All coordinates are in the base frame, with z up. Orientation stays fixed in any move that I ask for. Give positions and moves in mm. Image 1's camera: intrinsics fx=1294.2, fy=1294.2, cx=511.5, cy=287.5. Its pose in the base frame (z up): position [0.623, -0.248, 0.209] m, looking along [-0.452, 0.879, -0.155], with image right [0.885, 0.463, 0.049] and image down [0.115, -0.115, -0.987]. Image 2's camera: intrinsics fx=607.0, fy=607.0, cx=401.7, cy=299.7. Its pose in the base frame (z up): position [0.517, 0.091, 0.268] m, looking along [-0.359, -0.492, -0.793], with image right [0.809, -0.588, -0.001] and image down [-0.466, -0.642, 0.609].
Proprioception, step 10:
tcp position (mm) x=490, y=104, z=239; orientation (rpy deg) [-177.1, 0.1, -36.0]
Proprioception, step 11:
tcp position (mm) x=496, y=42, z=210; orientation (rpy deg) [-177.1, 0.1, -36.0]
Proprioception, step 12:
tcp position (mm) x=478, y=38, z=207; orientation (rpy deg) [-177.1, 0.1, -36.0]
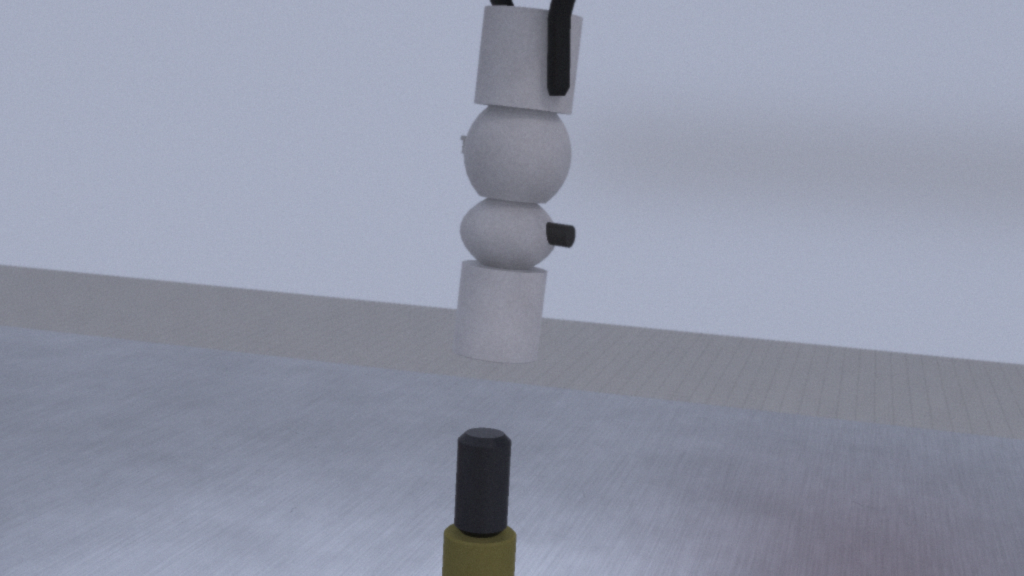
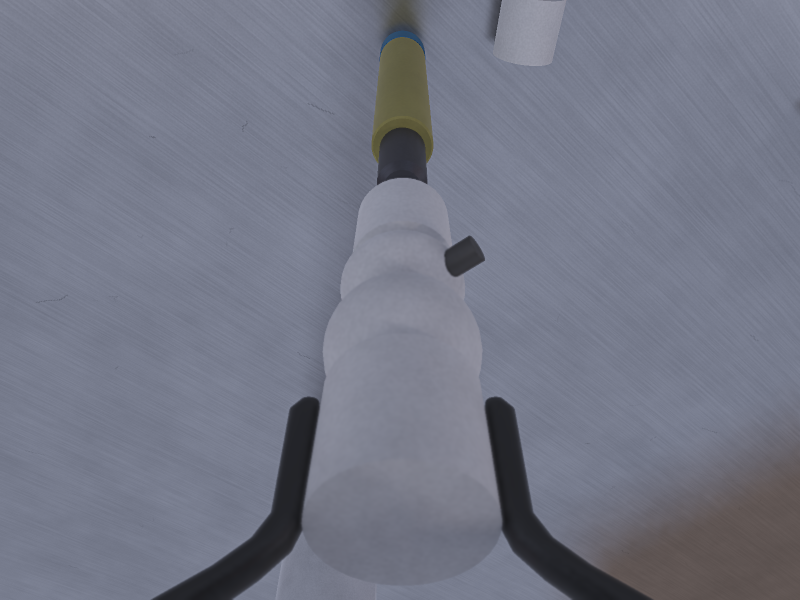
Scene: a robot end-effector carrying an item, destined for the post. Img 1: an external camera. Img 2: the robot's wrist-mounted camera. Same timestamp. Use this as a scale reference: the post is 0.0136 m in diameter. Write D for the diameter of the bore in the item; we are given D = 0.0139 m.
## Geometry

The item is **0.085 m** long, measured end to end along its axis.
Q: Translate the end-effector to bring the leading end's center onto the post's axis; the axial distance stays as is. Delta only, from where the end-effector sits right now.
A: x=-1, y=-1, z=0
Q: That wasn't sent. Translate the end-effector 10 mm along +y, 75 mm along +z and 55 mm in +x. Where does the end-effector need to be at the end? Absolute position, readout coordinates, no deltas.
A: x=533, y=48, z=282
